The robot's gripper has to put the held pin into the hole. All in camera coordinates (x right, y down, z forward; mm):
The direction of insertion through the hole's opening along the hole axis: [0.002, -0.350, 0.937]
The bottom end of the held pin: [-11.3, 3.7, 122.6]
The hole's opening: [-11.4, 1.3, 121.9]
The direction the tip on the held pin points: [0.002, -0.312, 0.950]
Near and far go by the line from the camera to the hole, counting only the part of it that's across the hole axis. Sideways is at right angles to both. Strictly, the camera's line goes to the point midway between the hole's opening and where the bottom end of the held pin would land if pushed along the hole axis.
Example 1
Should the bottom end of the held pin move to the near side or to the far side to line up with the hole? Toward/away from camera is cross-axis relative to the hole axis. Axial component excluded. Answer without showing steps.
near side

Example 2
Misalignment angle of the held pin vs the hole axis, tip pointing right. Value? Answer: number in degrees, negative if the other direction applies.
1

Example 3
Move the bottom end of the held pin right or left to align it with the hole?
left

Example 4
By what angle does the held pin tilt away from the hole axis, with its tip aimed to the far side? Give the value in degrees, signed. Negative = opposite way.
2
